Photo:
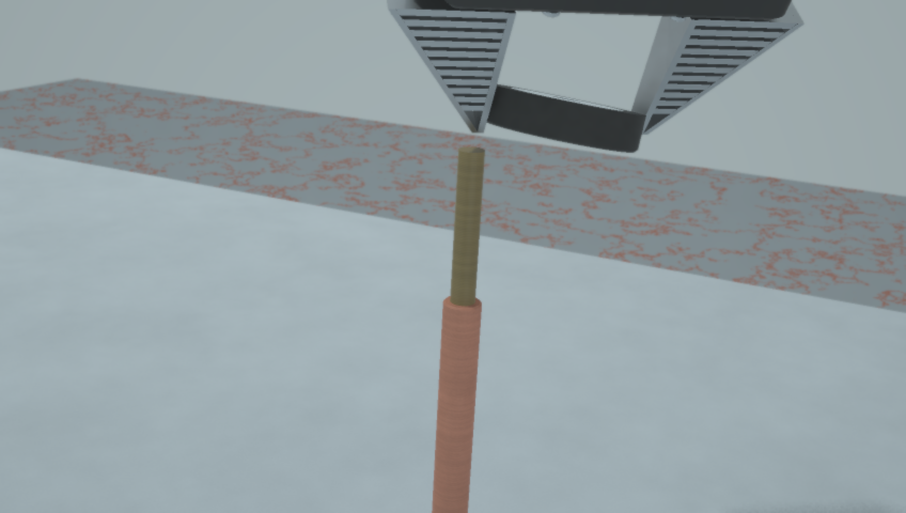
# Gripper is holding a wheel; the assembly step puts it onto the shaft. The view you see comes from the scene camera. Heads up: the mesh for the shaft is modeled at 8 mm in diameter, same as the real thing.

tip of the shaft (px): (471, 149)
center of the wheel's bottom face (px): (558, 135)
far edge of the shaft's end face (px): (472, 146)
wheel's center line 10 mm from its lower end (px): (566, 102)
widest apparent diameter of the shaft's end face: 27 px
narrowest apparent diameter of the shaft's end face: 6 px
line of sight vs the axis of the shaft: 77°
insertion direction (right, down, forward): [-0.05, 0.94, 0.34]
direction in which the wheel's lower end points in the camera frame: [-0.20, 0.96, 0.21]
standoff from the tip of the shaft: 4.6 mm
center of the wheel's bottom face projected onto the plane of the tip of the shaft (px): (557, 150)
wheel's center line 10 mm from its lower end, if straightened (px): (561, 102)
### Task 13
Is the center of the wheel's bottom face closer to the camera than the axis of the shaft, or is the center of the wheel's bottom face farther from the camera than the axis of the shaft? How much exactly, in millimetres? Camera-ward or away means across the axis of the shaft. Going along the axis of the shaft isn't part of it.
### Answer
farther, 6.6 mm
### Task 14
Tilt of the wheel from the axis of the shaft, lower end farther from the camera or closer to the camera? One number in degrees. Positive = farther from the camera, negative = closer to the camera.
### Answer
-8
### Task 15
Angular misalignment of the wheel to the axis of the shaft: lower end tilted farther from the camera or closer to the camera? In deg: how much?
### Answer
closer, 8°
